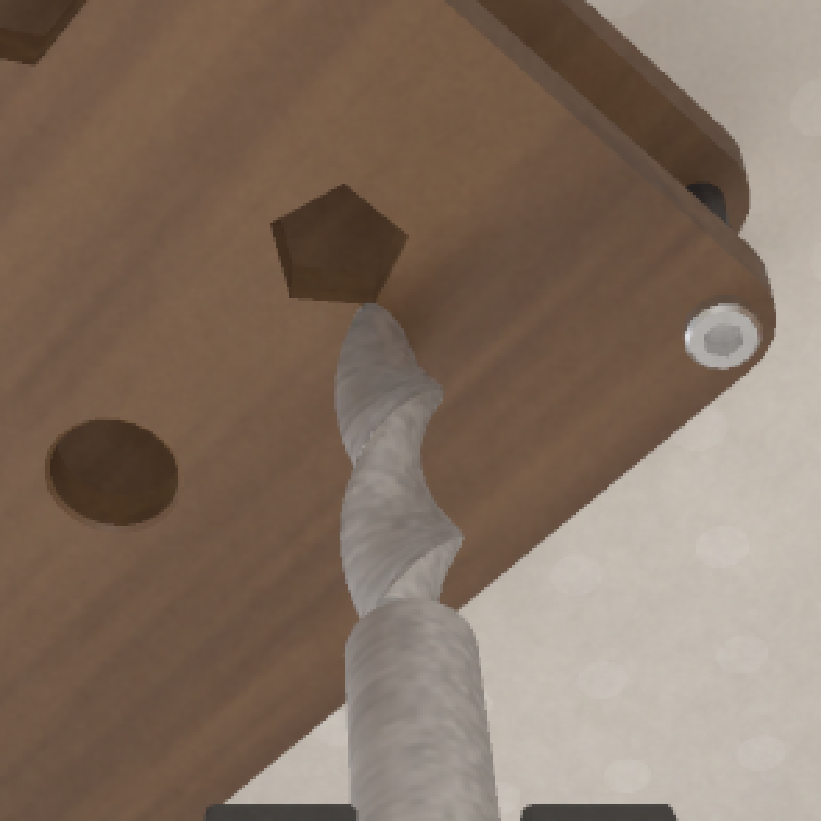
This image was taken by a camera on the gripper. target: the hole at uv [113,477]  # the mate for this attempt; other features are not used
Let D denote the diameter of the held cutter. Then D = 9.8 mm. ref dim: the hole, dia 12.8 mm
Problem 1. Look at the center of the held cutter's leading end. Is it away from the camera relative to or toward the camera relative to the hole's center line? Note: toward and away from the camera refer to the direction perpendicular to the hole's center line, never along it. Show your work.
Leading end at [385, 348], hole at [113, 477]
Gap along the axis ≈ 1.6 mm
Pushed straight in, it lands at [386, 338]
Its miss has a component of 170.6 px toward the camera
Scale that way ≈ 8.73 px/mm
Offset = 170.6 / 8.73 = 19.5 mm
Answer: Toward
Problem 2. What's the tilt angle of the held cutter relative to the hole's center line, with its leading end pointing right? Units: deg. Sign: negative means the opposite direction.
-2
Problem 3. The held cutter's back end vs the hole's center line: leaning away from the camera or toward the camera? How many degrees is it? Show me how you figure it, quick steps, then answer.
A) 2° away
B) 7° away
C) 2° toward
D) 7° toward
If it were straight, the held cutter would be seen about 33° from end-on
It's seen about 26° from end-on
Its back end leans 33 - 26 = 7° toward the camera, so its leading end points away from the camera
Answer: D
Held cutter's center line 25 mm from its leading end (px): [397, 484]
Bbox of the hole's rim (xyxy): [49, 423, 178, 528]
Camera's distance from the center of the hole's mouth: 20.5 cm
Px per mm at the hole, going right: 10.1
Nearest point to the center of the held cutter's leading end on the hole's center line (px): [111, 486]
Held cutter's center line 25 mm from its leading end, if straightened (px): [380, 513]
